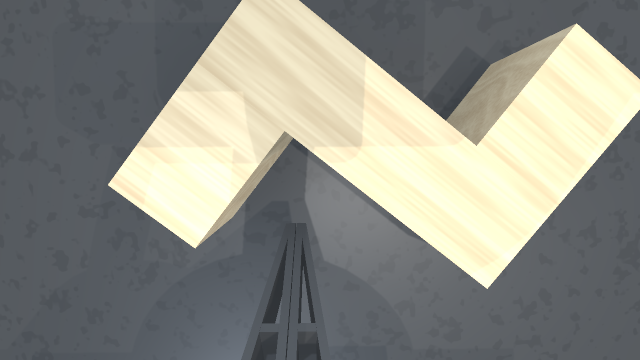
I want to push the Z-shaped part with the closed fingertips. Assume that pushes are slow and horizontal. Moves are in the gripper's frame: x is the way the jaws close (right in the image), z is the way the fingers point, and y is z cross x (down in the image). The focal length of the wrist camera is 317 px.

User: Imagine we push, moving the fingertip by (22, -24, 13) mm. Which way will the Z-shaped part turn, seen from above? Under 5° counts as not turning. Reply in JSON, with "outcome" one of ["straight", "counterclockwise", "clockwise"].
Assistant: {"outcome": "straight"}

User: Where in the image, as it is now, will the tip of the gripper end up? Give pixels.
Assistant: (376, 135)

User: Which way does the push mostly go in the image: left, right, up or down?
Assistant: up

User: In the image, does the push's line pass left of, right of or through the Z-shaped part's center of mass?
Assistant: Through it

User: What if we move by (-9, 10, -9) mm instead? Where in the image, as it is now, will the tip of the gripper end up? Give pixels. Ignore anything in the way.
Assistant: (264, 288)

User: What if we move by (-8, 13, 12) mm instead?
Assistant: (276, 240)

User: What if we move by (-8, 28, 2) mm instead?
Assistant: (276, 295)

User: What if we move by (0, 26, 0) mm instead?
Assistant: (299, 296)

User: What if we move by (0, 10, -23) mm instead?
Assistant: (293, 337)
